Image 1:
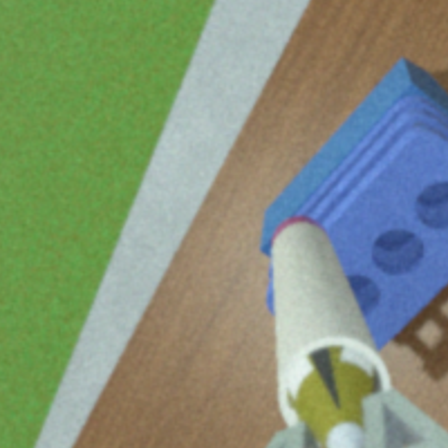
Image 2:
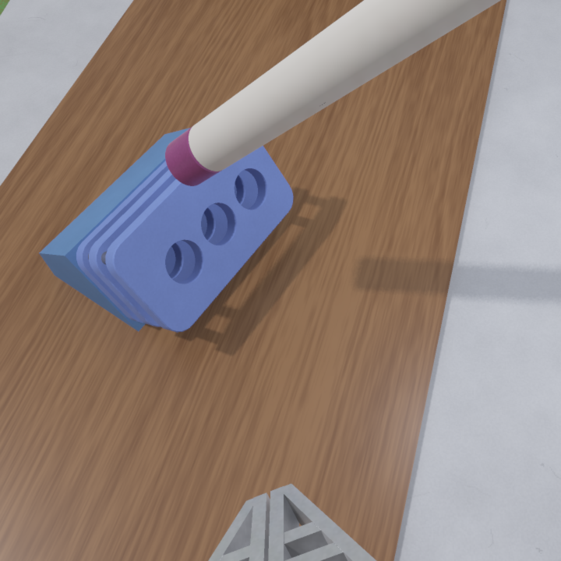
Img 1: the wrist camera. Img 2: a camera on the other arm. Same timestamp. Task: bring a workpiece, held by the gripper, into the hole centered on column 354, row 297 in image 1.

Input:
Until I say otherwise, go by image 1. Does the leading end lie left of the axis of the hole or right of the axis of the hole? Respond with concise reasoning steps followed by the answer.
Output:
Leading end at (300, 243), hole at (354, 297)
Gap along the axis ≈ 21.0 mm
Pushed straight in, it lands at (301, 209)
Its miss has a component of 51.0 px left
Scale that way ≈ 3.25 px/mm
Offset = 51.0 / 3.25 = 15.7 mm
Final answer: left

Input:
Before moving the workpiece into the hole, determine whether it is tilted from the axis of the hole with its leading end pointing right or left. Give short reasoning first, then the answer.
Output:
Leading end at (300, 243)
50 mm back along its center line: (310, 285)
If it were straight, that would be at (295, 355)
The difference has a component of 16.5 px right
At about 4.56 px/mm, that's 16.5 / 4.56 = 3.6 mm
Its tail end leans asin(3.6 / 50) = 4° that way, so its leading end points left
Final answer: left

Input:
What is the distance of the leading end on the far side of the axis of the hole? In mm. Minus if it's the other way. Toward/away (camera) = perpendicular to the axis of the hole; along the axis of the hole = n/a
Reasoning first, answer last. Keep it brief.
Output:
Image 1: leading end at (300, 243), hole at (354, 297)
Image 2: leading end at (184, 164), hole at (185, 261)
Let g be the gap along the axis, d the offset away from image 1's camera, and s the offset to the right in image 1
s ≈ -15.7 mm
In image 1 it looks -15.6 mm out along the axis: 0.54 g + 0.84 d + 0.05 s = -15.6
In image 2 it looks -31.4 mm across the axis (down is positive): 1.0 d + 0.01 s = -31.4
Solving: g = 21.2 mm, d = -31.2 mm
Final answer: -31.2

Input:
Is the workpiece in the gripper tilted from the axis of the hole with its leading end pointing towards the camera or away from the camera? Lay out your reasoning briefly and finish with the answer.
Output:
If it were straight, the workpiece would be seen about 29° from end-on
It's seen about 11° from end-on
Its tail end leans 29 - 11 = 18° towards the camera, so its leading end points away from the camera
Final answer: away
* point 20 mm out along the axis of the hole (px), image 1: (357, 335)
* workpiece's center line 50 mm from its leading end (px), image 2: (292, 91)
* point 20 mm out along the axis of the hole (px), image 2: (214, 264)
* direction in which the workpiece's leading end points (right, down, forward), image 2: [-0.68, 0.25, 0.69]
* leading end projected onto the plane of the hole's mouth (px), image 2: (154, 169)
